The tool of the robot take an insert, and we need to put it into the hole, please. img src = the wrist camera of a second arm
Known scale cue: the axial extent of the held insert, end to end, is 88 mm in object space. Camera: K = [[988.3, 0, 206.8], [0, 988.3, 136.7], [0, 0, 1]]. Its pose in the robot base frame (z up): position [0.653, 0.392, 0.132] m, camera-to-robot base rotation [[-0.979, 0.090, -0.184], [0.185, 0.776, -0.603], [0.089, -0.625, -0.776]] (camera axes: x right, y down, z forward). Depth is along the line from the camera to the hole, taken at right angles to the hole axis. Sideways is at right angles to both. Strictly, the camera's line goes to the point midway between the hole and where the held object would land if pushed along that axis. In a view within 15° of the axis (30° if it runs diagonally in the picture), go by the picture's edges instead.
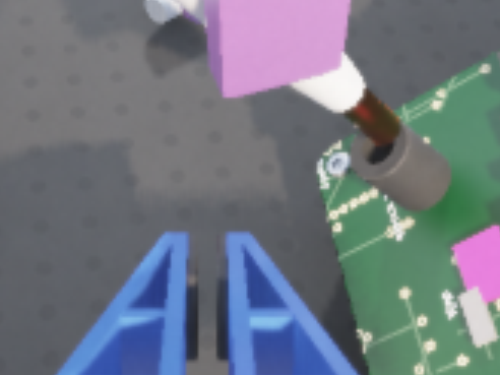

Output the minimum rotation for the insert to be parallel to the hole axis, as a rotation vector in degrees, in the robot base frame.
[0, 2, 0]

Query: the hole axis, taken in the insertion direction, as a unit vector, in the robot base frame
[-0.70, 0.03, -0.72]

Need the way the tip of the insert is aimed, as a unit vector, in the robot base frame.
[-0.67, 0.03, -0.74]

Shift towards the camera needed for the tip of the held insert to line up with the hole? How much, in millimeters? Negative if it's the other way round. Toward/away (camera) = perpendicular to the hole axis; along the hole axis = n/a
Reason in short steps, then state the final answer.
Tip at (385, 129), hole at (377, 146)
Gap along the axis ≈ 2.5 mm
Pushed straight in, it lands at (393, 136)
Its miss has a component of 5.7 px closer to the camera
Scale that way ≈ 4.89 px/mm
Offset = 5.7 / 4.89 = 1.2 mm
Final answer: -1.2
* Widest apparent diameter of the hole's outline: 38 px
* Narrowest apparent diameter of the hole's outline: 29 px
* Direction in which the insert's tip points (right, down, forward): [0.60, 0.43, 0.68]
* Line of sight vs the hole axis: 40 deg
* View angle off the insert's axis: 39 deg
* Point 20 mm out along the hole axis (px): (307, 91)
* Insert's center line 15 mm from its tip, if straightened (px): (334, 87)
